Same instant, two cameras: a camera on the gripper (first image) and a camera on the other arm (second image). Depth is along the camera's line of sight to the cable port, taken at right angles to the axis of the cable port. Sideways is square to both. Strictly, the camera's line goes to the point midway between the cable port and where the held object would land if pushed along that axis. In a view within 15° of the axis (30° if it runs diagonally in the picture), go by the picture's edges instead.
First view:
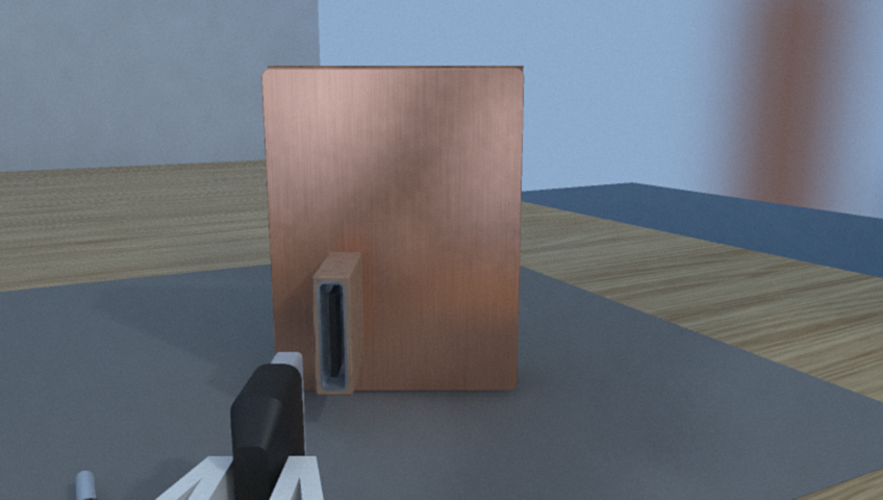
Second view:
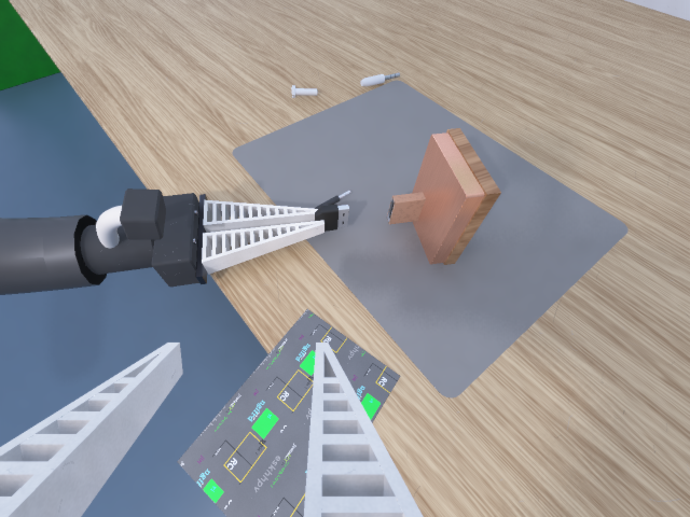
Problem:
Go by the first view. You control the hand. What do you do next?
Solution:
Move the held cable connector 1.1 mm right and 3.9 mm toward the camera. Then slide it straight in.
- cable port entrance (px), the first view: (332, 337)
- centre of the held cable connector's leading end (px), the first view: (291, 416)
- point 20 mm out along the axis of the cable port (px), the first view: (320, 363)
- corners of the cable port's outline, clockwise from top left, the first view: (319, 283), (342, 283), (345, 389), (322, 389)
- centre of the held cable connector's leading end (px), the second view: (347, 215)
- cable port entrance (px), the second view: (390, 210)
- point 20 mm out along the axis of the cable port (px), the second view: (371, 213)
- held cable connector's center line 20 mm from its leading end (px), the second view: (328, 218)
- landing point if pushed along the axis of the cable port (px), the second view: (389, 210)
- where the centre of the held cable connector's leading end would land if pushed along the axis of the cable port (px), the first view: (323, 348)
